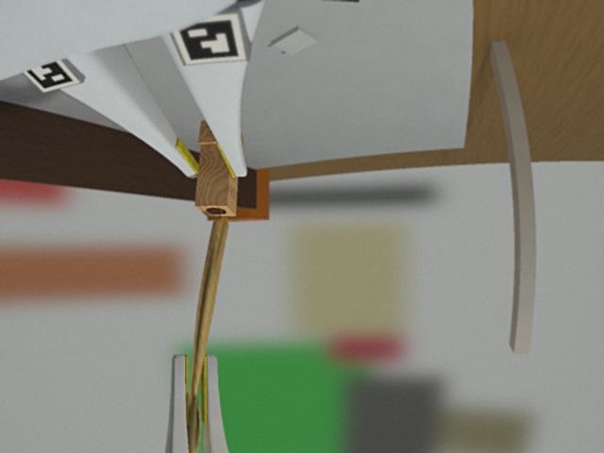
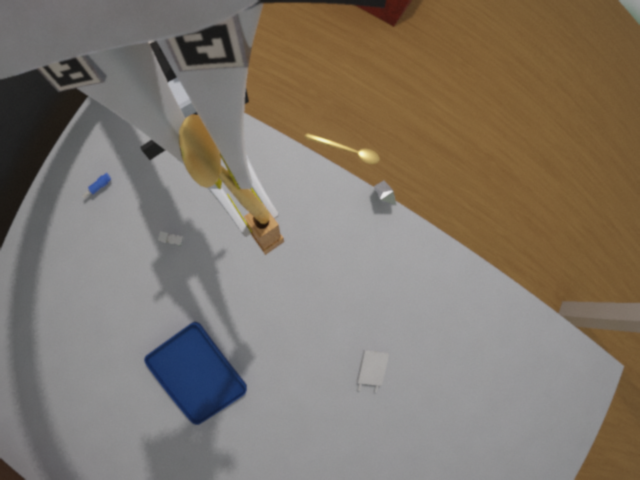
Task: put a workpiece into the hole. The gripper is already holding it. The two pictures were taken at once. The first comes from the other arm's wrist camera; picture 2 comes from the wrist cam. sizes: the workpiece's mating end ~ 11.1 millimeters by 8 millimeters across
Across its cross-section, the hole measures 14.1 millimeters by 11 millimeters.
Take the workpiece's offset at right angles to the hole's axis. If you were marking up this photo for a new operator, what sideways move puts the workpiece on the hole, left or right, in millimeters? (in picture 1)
Left, 4 mm
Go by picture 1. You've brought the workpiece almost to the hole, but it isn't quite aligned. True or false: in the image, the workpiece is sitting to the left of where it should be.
False
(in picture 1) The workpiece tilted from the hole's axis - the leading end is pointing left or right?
Right
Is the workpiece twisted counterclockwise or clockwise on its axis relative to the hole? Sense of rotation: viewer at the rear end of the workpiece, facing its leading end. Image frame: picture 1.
Clockwise
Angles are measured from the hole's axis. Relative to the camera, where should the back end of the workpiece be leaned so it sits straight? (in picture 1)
Toward the camera
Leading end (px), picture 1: [222, 217]
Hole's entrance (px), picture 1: [216, 211]
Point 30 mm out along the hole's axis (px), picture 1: [213, 266]
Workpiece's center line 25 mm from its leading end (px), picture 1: [213, 262]
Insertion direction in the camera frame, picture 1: [0.00, -0.98, 0.22]
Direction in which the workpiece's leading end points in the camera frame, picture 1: [0.15, -0.96, 0.22]
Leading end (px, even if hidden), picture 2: [265, 217]
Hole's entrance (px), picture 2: [261, 220]
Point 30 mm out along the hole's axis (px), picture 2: [256, 206]
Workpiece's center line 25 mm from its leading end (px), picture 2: [256, 208]
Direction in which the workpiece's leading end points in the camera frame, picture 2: [0.07, 0.16, 0.98]
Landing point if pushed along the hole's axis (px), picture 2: [265, 218]
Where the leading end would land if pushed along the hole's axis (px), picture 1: [222, 211]
